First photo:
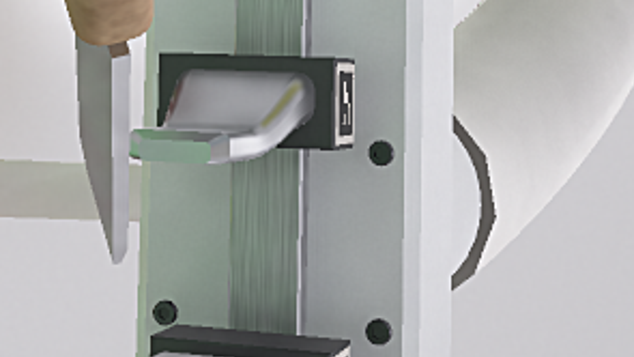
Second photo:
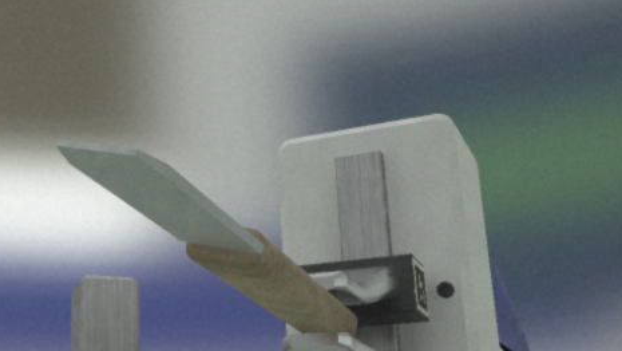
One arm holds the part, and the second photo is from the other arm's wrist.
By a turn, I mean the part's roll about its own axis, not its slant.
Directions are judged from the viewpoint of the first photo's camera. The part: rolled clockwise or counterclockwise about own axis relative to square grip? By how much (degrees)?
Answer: 15° counterclockwise
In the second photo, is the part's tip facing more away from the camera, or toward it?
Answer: toward
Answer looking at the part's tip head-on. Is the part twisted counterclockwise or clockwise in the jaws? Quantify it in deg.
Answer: 15° clockwise
